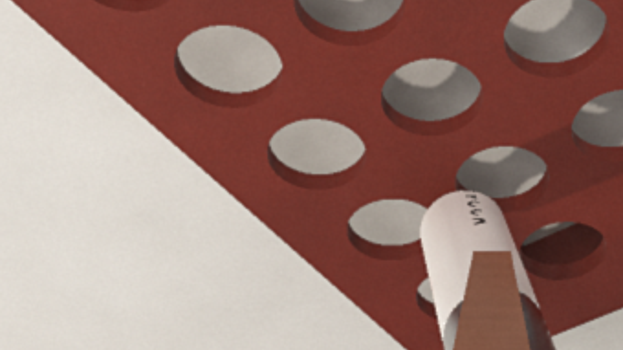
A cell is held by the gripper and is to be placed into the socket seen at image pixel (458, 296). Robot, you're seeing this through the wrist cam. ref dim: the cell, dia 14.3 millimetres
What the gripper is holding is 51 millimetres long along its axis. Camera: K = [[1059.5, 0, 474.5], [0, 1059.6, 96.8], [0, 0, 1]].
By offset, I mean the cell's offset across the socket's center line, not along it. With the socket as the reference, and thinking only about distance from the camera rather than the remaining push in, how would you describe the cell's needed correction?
Further from the camera
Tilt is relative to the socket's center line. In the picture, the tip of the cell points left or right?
left
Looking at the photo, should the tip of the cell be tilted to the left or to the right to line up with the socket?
To the right.
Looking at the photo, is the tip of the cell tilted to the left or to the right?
To the left.
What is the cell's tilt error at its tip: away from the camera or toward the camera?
The tip is off by 22° away from the camera.
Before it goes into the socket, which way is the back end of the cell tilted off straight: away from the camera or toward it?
The back end is tilted 22° toward the camera.
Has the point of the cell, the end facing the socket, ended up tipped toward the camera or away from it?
Away from it
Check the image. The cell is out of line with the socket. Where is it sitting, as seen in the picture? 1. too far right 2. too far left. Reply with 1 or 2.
1
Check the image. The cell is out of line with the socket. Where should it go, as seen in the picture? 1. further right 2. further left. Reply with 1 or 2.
2
